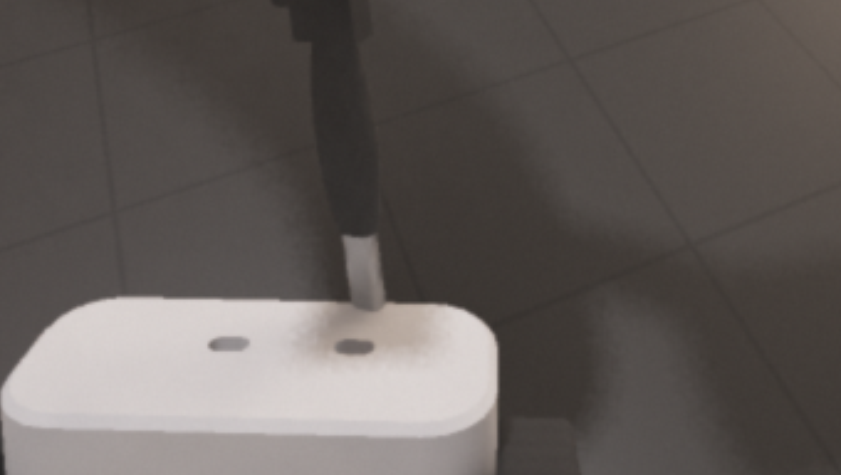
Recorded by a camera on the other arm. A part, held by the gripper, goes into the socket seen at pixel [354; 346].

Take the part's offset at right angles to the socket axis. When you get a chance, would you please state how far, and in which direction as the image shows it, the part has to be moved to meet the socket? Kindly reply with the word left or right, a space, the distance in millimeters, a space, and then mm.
left 2 mm
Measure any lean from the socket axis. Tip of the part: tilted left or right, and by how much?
Right by 6°
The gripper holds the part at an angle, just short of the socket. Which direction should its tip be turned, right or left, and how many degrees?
Left, 6 degrees
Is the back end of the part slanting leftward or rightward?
It slants leftward.
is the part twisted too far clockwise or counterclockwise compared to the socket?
clockwise
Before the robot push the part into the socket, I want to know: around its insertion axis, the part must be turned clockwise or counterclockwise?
Counterclockwise
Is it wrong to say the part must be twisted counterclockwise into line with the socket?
No
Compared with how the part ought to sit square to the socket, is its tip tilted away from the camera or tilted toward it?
Away from the camera
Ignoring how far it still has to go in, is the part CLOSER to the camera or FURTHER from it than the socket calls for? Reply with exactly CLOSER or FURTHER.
FURTHER
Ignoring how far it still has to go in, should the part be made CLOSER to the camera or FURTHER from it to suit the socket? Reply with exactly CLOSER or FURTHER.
CLOSER
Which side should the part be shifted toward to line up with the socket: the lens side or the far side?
the lens side
